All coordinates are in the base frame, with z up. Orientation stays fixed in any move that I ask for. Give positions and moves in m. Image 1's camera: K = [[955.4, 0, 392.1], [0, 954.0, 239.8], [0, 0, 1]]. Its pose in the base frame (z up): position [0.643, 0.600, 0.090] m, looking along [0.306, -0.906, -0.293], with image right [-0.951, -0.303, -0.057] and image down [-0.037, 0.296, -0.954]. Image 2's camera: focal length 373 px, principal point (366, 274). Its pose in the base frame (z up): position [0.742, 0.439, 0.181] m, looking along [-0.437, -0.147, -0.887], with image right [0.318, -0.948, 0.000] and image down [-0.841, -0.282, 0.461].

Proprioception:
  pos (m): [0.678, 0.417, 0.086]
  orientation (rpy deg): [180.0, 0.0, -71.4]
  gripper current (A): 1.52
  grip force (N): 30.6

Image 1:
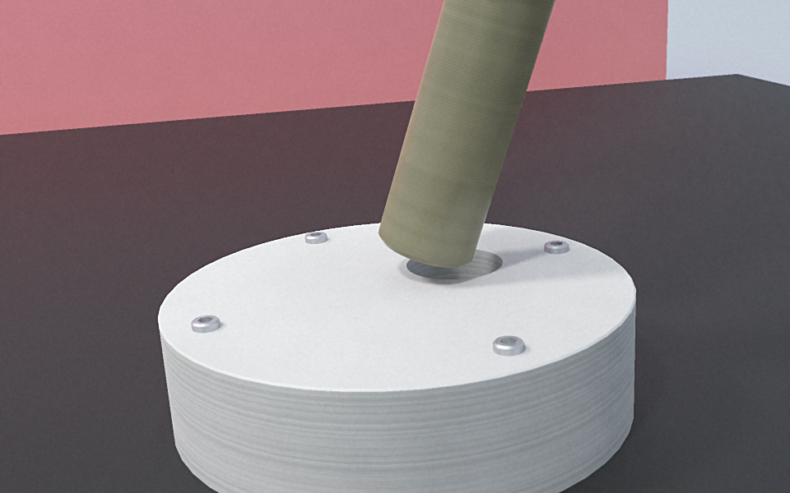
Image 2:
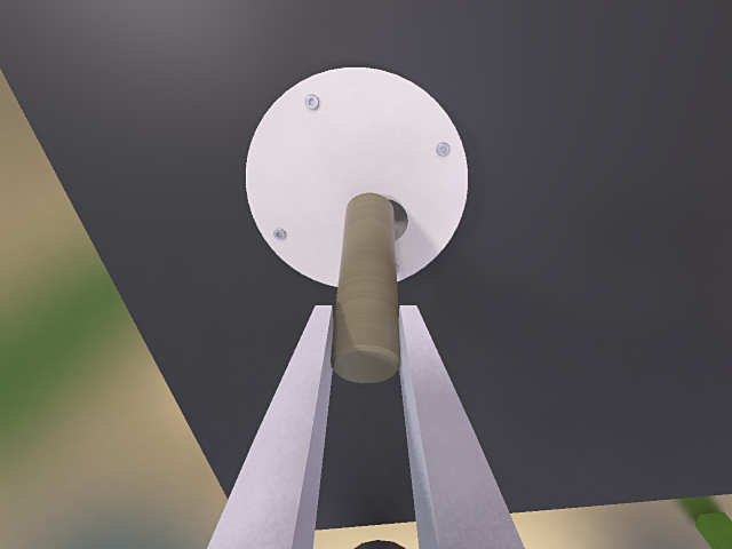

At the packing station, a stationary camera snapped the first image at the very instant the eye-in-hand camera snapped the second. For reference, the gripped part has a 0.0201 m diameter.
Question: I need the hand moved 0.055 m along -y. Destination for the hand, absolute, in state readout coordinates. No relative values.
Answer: [0.678, 0.362, 0.086]
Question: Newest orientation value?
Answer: [180.0, 0.0, -71.4]
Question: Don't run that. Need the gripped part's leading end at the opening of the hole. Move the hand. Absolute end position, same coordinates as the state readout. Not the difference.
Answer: [0.674, 0.409, 0.080]
